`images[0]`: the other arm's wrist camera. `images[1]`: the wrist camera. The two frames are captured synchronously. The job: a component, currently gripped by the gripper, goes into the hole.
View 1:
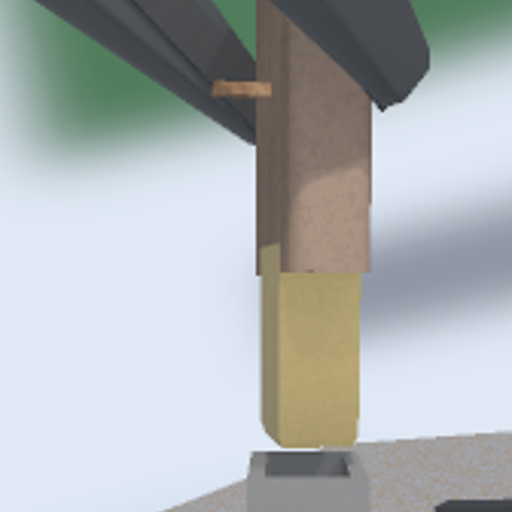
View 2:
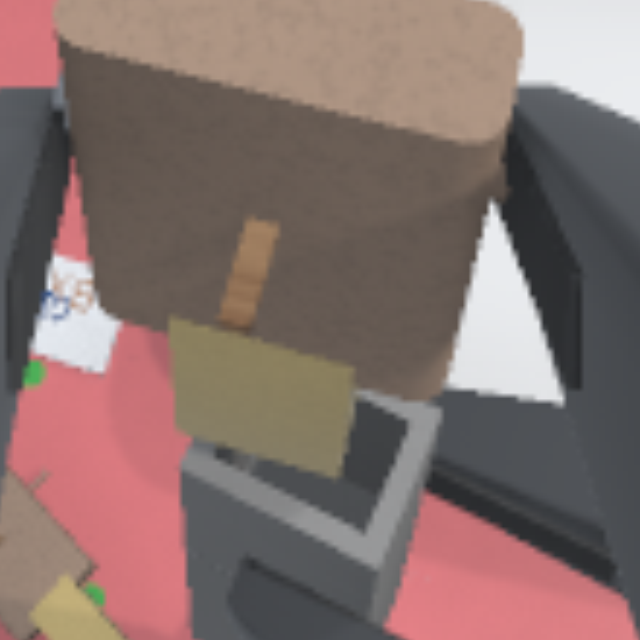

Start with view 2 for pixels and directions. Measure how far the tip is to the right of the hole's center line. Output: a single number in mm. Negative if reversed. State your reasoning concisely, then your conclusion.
Tip at (271, 404), hole at (312, 439)
Gap along the axis ≈ 2.2 mm
Pushed straight in, it lands at (271, 415)
Its miss has a component of 42.5 px left
Scale that way ≈ 13.57 px/mm
Offset = 42.5 / 13.57 = 3.1 mm
=> -3.1
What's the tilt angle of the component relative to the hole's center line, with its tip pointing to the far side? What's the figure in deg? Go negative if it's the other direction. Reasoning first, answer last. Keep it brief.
If it were straight, the component would be seen about 20° from end-on
It's seen about 20° from end-on
Its rear end leans 20 - 20 = 0°
=> 0
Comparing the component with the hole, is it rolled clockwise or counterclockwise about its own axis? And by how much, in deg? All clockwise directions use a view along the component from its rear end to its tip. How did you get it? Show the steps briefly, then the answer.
Across its tip, its midline runs from (201, 384) to (342, 424)
Matched to the hole, that would run from (206, 372) to (338, 437)
So it's rolled about 10° counterclockwise
=> 10° counterclockwise
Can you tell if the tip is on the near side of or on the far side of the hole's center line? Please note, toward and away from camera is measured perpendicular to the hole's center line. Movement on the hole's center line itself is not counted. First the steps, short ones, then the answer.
View 2: tip at (271, 404), hole at (312, 439)
View 1: tip at (307, 439), hole at (306, 465)
Let g be the gap along the axis, d the offset away from view 2's camera, and s the offset to the right in view 2
s ≈ -3.1 mm
In view 2 it looks 2.0 mm out along the axis: 0.33 g + 0.94 d + 0.03 s = 2.0
In view 1 it looks 2.9 mm out along the axis: 0.98 g + 0.07 d - 0.18 s = 2.9
Solving: g = 2.3 mm, d = 1.4 mm
=> Far side
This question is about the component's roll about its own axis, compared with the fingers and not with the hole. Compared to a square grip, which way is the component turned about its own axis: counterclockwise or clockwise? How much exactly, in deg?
16° clockwise
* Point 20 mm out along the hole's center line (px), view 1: (306, 279)
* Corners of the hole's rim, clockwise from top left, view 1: (266, 454), (342, 454), (350, 476), (264, 476)
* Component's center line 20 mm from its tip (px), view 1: (308, 258)
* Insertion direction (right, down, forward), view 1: [0.00, 0.99, 0.15]
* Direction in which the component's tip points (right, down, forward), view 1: [0.00, 0.99, 0.15]
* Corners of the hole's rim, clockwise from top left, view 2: (262, 350), (411, 422), (365, 533), (211, 455)
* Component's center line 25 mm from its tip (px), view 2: (277, 255)
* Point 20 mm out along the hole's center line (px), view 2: (322, 329)
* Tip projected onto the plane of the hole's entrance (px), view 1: (307, 459)
